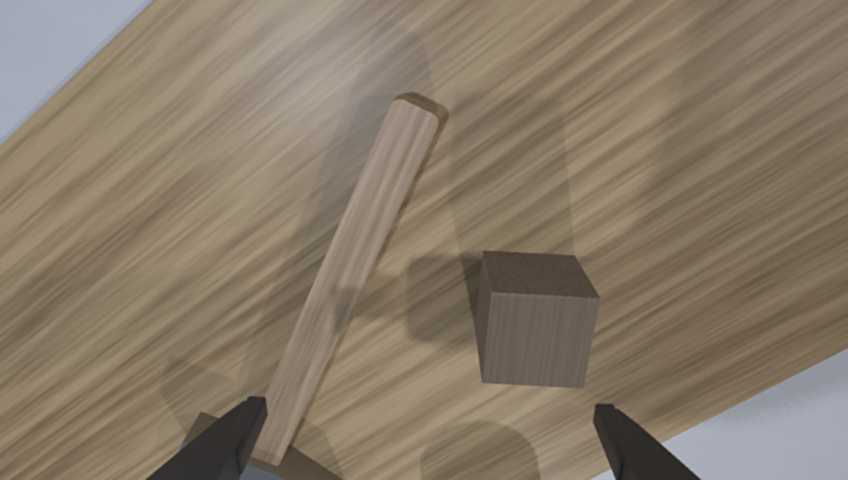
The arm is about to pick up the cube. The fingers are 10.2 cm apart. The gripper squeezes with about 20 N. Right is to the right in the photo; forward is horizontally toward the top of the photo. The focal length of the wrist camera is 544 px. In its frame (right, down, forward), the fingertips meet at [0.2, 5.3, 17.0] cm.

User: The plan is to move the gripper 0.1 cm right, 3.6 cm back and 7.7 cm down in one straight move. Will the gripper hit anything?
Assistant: Yes.

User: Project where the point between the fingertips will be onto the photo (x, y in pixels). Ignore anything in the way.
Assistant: [433, 363]

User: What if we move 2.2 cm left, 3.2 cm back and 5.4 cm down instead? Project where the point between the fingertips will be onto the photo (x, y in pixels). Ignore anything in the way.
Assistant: [379, 386]

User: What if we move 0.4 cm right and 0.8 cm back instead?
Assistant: [443, 428]

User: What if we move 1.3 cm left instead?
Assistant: [387, 408]

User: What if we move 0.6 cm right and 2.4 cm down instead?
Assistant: [447, 364]
